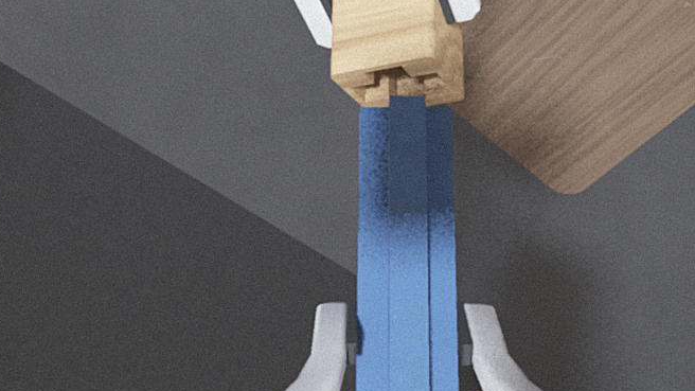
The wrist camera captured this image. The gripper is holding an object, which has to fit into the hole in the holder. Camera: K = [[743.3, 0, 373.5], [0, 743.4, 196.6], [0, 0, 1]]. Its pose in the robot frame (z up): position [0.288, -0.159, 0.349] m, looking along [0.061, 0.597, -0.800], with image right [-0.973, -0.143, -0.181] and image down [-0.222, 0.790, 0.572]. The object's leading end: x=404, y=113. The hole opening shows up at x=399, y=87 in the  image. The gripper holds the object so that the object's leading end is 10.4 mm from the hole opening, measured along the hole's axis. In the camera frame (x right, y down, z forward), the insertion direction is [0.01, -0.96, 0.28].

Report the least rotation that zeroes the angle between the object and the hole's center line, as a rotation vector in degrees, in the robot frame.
[0, 0, 0]
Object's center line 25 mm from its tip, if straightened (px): x=405, y=229
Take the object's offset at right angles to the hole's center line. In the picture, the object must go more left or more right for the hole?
More left
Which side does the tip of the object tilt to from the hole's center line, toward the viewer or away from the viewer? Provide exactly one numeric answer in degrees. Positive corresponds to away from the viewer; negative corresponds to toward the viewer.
-0.2
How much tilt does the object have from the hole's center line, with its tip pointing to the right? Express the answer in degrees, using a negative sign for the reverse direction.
0.1
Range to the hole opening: 17.1 cm
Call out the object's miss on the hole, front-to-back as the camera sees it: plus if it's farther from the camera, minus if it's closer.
-9.5 mm
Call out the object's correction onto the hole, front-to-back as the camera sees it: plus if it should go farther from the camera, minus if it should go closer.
+9.5 mm
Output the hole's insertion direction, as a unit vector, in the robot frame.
[0.22, -0.59, -0.77]
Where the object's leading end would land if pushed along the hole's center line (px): x=404, y=69
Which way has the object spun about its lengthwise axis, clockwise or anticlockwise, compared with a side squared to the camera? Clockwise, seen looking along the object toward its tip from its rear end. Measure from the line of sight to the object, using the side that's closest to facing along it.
Clockwise
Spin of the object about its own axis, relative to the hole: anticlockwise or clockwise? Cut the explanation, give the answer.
Clockwise
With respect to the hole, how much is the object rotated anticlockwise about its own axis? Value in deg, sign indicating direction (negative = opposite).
-24.1
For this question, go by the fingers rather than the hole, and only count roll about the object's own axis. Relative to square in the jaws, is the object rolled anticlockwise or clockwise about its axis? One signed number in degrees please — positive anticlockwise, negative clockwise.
0.0
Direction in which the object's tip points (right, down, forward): [0.01, -0.96, 0.28]
